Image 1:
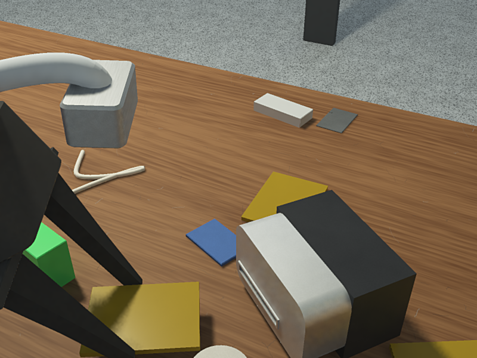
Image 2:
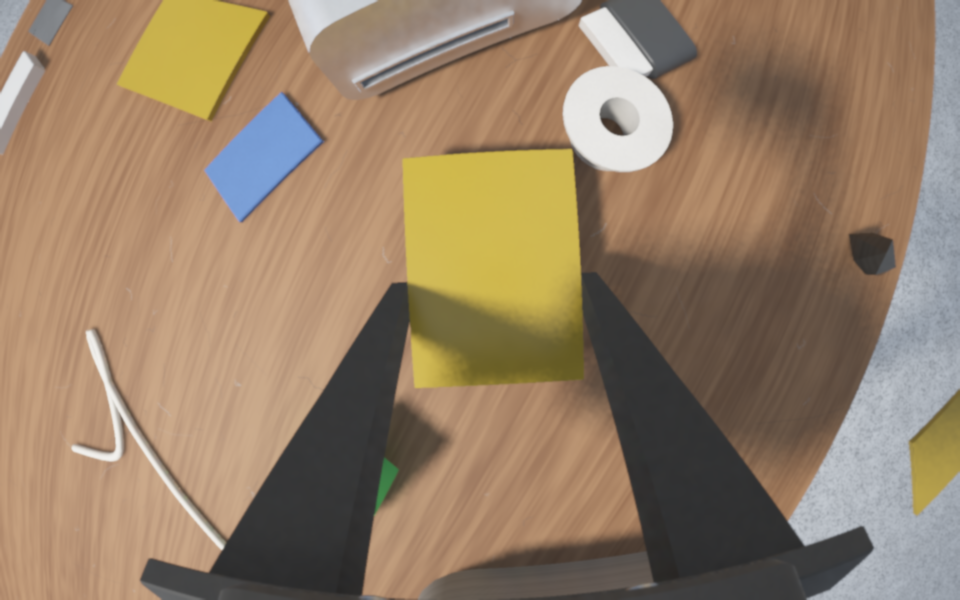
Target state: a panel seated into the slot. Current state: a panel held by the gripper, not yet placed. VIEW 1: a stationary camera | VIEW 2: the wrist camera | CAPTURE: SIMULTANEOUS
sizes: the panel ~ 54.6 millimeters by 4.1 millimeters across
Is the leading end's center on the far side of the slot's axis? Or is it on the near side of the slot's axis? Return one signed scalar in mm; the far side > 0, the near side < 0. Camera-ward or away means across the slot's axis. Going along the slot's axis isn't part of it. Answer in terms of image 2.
0.1
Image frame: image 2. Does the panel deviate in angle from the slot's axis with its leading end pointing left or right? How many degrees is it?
right, 22°
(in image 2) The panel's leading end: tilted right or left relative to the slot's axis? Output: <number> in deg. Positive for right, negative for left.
22
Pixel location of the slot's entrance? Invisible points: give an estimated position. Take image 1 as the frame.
(256, 293)
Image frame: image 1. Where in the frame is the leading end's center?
(199, 314)
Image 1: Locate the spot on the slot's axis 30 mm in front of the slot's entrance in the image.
(216, 308)
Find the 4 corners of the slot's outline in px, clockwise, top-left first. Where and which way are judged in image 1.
(239, 264), (275, 320), (275, 325), (239, 270)
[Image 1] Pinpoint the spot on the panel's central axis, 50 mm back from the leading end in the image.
(123, 318)
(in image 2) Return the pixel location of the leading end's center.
(487, 153)
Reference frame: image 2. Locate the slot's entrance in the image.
(435, 51)
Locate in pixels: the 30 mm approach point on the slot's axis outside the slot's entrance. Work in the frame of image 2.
(471, 121)
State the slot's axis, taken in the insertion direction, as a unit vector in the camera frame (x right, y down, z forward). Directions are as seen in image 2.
[-0.42, -0.91, -0.02]
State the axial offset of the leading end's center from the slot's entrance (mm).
42.3 mm
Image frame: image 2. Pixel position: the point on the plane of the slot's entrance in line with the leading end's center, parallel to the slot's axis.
(435, 51)
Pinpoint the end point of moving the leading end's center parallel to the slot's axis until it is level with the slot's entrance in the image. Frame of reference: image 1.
(256, 293)
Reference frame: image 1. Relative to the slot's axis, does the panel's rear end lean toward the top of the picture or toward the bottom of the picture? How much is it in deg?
up, 17°
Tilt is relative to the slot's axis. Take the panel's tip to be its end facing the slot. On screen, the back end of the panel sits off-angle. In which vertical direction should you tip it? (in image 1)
Down
